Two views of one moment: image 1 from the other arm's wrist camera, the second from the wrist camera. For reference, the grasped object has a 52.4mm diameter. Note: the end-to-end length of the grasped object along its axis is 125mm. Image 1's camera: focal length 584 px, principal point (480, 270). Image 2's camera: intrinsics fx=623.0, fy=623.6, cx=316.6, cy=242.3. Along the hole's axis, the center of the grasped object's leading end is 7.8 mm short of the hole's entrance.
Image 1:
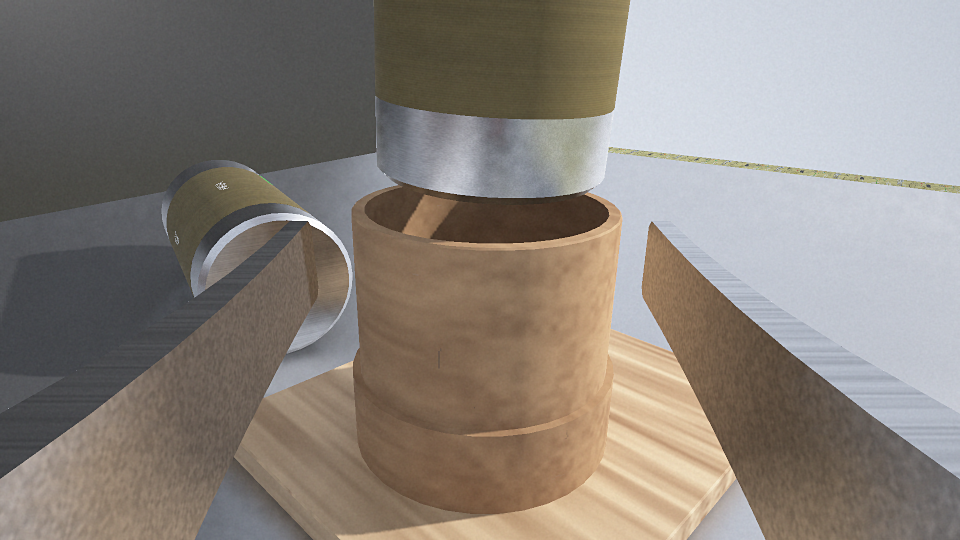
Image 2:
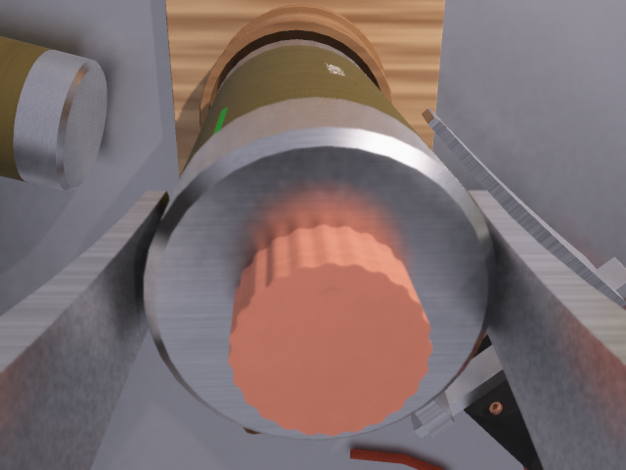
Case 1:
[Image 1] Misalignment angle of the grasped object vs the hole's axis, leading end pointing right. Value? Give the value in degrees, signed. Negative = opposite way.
-2

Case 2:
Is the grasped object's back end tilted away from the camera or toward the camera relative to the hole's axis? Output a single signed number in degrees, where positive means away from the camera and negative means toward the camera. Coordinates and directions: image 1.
-3

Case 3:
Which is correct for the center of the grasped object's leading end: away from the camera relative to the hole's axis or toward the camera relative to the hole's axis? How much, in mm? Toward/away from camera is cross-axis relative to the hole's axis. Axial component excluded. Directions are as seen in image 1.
Away, 0.4 mm
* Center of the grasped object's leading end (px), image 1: (489, 173)
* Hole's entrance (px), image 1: (486, 205)
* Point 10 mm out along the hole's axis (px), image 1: (487, 163)
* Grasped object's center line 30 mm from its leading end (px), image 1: (498, 35)
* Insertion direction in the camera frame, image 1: [-0.02, 0.93, 0.36]
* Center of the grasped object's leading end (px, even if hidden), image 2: (296, 126)
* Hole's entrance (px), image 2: (297, 123)
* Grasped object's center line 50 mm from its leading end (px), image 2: (304, 175)
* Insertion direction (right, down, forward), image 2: [0.00, -0.39, 0.92]
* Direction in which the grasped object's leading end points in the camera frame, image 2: [-0.06, -0.40, 0.91]
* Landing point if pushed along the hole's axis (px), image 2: (297, 121)
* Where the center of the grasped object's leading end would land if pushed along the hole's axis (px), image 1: (489, 205)

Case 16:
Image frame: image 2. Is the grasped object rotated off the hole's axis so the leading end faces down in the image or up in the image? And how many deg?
Up, 1 degree
